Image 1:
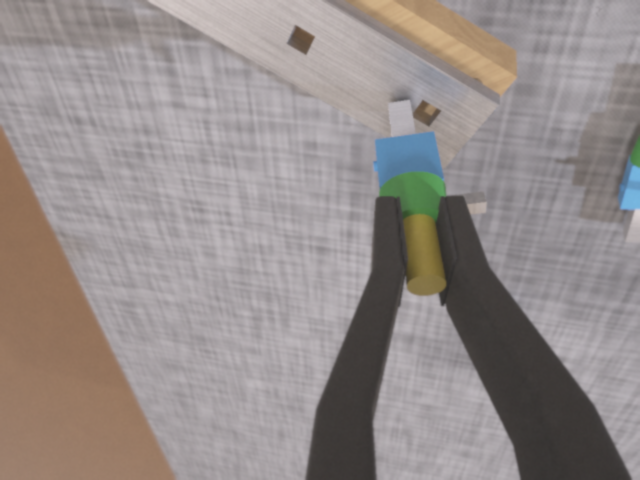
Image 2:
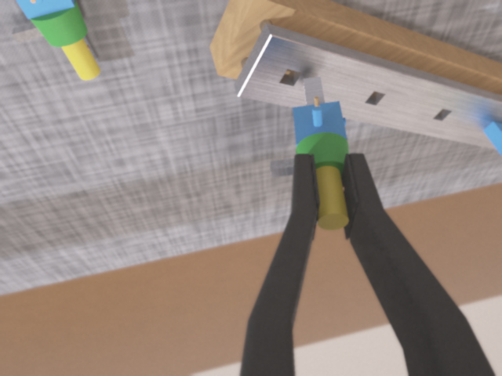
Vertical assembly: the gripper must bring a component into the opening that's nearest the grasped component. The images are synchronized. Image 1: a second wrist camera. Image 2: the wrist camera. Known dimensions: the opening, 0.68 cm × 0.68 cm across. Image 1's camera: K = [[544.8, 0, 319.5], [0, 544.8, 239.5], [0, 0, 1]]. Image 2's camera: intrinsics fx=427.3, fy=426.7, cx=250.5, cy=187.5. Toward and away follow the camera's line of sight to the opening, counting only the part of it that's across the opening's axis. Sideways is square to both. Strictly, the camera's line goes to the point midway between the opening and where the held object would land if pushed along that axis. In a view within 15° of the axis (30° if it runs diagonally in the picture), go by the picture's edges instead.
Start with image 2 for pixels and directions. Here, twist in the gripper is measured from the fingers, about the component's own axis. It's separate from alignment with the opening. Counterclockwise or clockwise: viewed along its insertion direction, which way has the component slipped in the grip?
It has slipped counterclockwise in the grip.

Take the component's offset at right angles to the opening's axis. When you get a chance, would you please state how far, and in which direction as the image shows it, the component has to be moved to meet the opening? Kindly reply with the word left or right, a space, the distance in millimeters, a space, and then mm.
left 6 mm

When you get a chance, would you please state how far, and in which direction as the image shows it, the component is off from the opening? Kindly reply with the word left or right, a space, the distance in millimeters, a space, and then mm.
right 6 mm

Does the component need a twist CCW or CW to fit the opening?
It needs a 35° twist CW.

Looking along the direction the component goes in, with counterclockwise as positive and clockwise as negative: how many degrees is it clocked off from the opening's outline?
35°

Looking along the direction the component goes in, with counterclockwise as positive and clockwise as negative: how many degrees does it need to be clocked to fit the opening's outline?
-35°

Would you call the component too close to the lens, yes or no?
No

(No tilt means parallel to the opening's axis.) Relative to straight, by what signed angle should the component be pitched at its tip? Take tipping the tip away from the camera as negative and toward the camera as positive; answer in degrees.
+11°

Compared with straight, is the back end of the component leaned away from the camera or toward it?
Toward the camera

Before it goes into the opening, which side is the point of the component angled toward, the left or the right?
It's angled toward the right.

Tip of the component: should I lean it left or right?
Left.
